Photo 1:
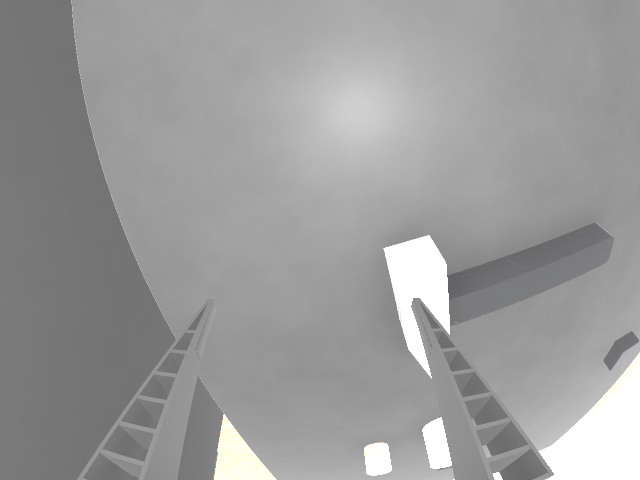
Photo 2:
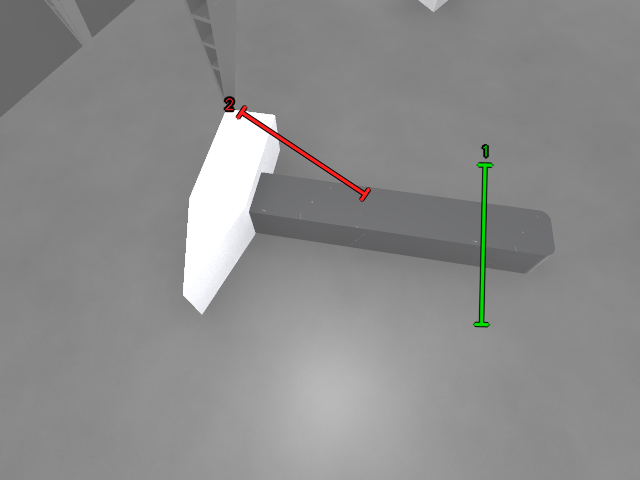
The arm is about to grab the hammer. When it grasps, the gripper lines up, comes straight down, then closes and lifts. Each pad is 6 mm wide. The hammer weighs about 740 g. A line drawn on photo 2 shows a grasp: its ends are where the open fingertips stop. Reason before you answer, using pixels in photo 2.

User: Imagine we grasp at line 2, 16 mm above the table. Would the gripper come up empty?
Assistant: Open fingertips: [241, 112] and [365, 194]
Way in: a finger hits the hammer at [367, 187].
Answer: Yes
